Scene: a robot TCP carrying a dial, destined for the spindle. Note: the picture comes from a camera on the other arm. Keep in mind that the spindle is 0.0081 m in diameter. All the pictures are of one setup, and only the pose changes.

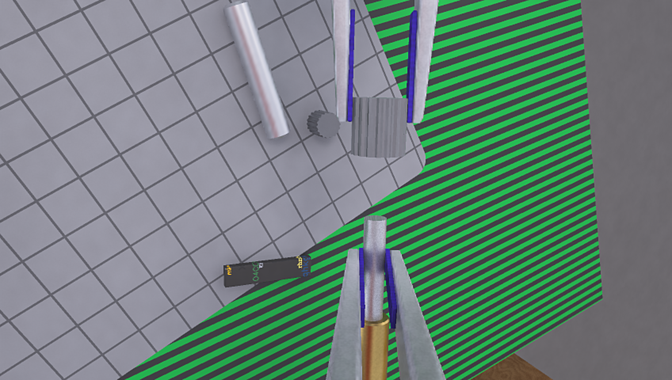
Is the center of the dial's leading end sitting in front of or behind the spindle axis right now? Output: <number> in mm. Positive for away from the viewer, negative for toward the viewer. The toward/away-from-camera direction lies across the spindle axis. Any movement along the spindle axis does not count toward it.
0.0
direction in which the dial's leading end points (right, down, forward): [-0.02, 0.98, 0.20]

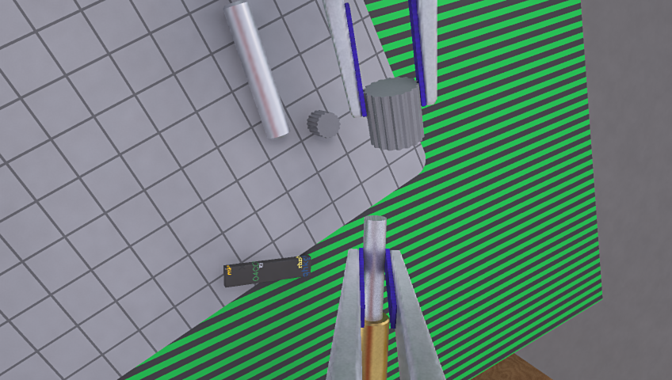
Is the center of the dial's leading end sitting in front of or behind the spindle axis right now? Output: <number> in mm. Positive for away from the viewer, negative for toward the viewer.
+5.0
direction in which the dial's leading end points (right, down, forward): [0.17, 0.85, 0.49]

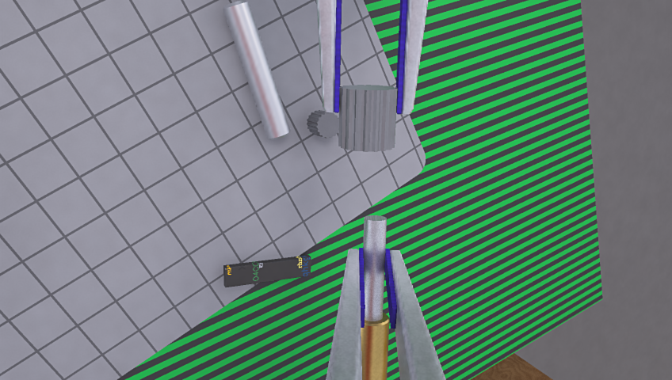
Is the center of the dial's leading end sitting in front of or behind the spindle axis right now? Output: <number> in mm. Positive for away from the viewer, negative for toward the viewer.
-5.8
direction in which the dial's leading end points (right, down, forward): [-0.02, 0.96, 0.29]

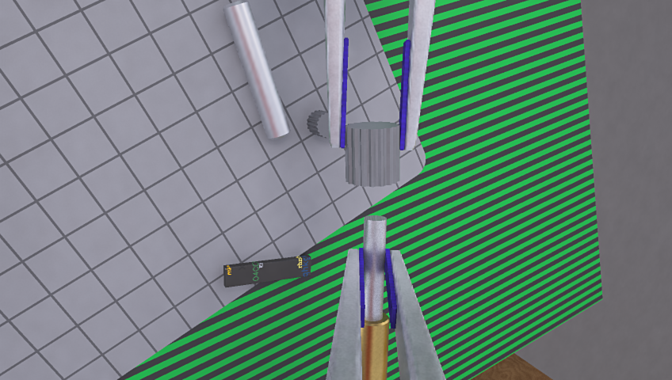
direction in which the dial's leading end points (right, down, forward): [0.03, 0.96, 0.26]

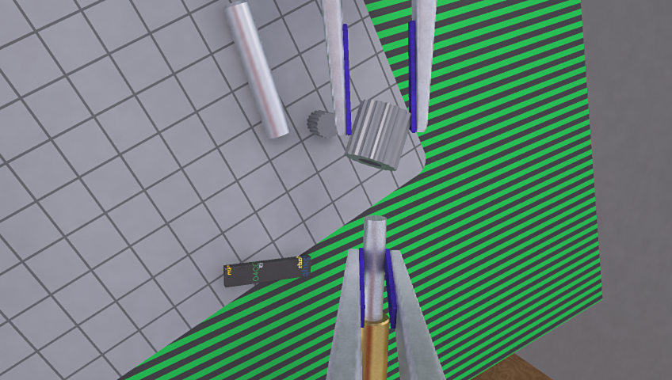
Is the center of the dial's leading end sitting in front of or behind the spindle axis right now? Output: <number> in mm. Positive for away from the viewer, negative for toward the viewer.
-2.8
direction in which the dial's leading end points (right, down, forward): [-0.30, 0.95, -0.07]

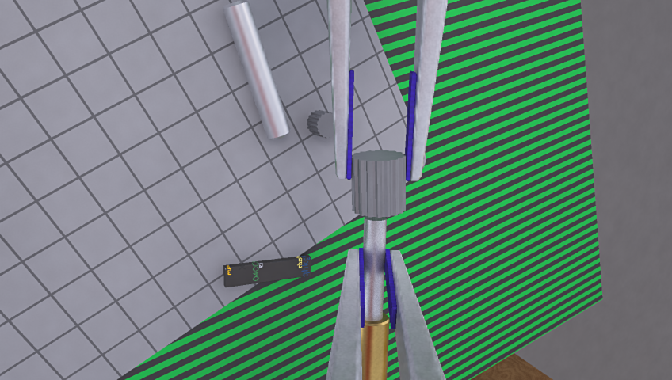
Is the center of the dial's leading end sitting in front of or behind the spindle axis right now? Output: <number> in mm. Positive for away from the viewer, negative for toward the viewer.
-0.7
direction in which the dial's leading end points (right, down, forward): [0.03, 0.96, 0.27]

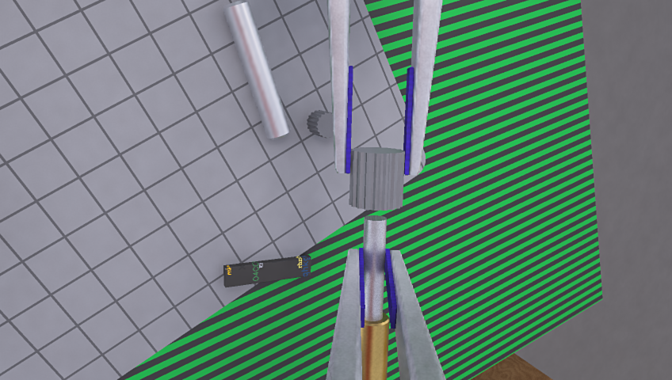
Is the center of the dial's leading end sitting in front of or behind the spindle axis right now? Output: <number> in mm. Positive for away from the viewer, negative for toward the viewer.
0.0
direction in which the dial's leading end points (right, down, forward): [-0.02, 0.98, 0.20]

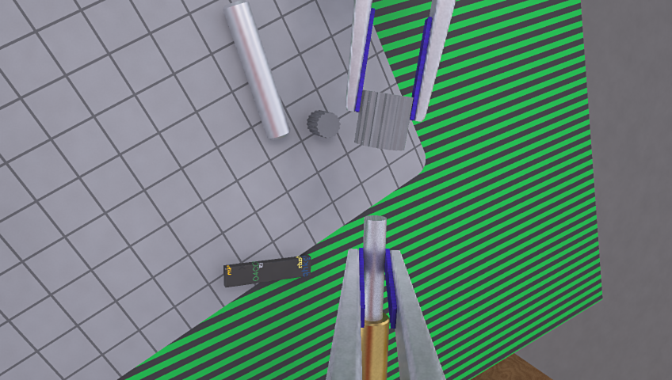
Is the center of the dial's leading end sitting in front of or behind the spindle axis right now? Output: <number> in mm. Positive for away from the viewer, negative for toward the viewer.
+13.4
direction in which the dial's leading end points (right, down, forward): [-0.15, 0.97, 0.20]
